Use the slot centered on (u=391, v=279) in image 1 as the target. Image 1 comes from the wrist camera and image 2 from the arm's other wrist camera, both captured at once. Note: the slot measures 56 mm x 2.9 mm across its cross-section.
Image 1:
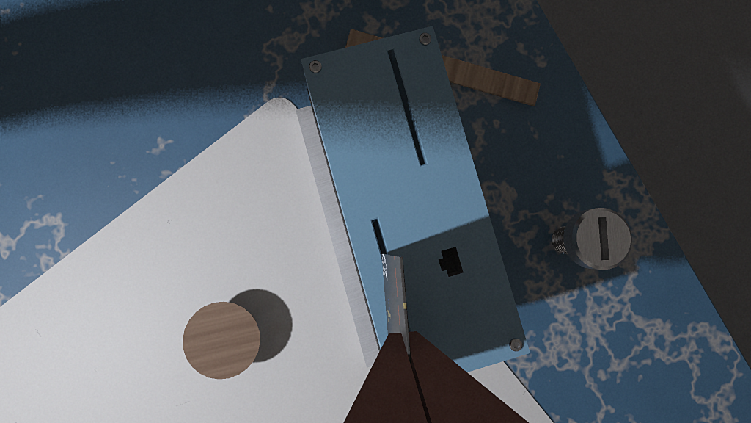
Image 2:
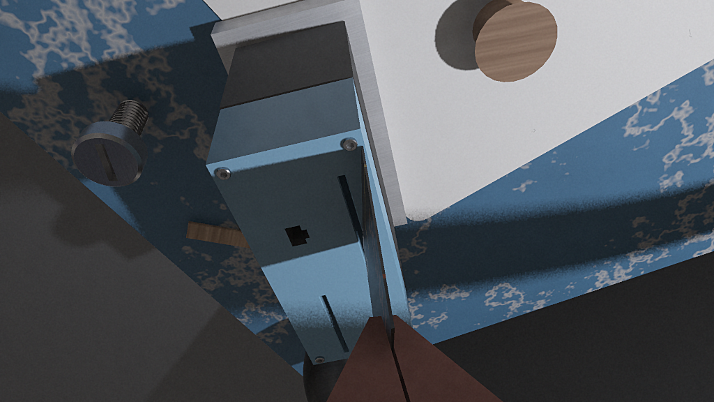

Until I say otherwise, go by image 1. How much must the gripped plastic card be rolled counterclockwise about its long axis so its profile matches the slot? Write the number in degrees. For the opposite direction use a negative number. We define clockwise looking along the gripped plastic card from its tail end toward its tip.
11

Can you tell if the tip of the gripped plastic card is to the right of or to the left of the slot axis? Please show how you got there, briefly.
Tip at (387, 314), slot at (391, 279)
Gap along the axis ≈ 0.2 mm
Pushed straight in, it lands at (387, 314)
Its miss has a component of 4.6 px left
Scale that way ≈ 2.23 px/mm
Offset = 4.6 / 2.23 = 2.1 mm
=> Left

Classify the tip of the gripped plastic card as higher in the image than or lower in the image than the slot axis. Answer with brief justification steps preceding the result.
Tip at (387, 314), slot at (391, 279)
Gap along the axis ≈ 0.2 mm
Pushed straight in, it lands at (387, 314)
Its miss has a component of 35.2 px toward the bottom of the picture
Scale that way ≈ 2.27 px/mm
Offset = 35.2 / 2.27 = 15.5 mm
=> Lower
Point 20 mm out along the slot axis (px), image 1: (396, 282)
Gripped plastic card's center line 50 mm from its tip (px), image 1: (397, 333)
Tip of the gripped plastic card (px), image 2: (362, 197)
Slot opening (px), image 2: (356, 223)
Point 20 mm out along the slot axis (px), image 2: (359, 255)
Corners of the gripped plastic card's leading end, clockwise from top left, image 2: (361, 148), (363, 148), (364, 238), (362, 238)
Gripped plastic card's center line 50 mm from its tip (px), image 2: (376, 287)
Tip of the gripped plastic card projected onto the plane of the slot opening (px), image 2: (362, 196)
